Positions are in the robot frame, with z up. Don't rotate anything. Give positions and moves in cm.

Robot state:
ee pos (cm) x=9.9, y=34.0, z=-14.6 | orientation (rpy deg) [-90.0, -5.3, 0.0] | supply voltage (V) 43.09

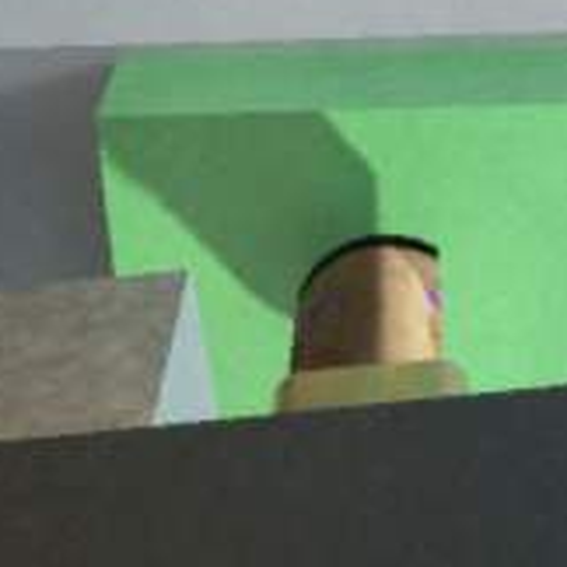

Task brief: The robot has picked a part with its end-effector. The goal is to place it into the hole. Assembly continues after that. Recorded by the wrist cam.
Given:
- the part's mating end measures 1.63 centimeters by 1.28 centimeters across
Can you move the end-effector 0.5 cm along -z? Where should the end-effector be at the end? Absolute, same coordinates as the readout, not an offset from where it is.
x=9.9, y=34.0, z=-15.1
